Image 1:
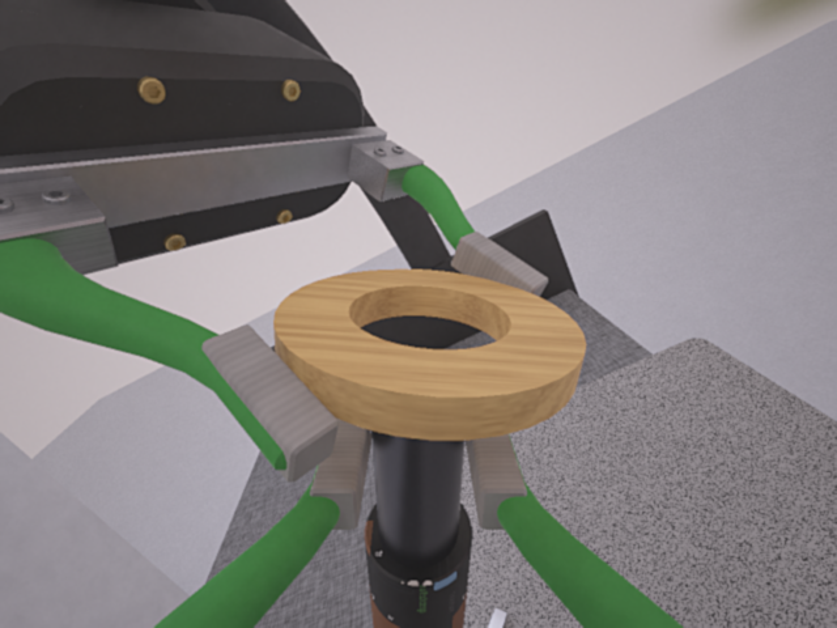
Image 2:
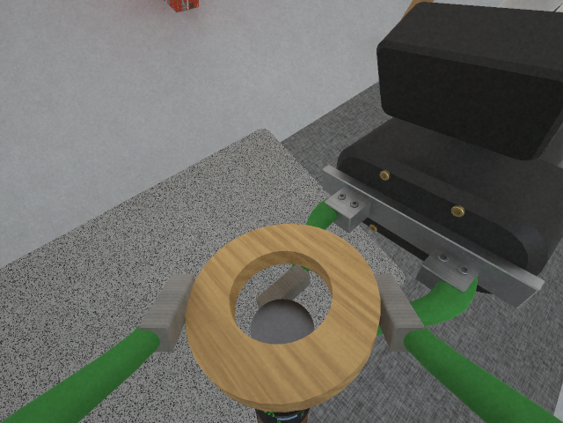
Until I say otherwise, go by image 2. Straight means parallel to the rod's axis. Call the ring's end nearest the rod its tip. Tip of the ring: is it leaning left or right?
Right.
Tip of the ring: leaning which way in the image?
Right
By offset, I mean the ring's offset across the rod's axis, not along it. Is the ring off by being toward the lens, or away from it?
Away from the lens, 2.4 mm.
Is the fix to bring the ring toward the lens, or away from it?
Toward the lens, 2.4 mm.
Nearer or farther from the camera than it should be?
farther
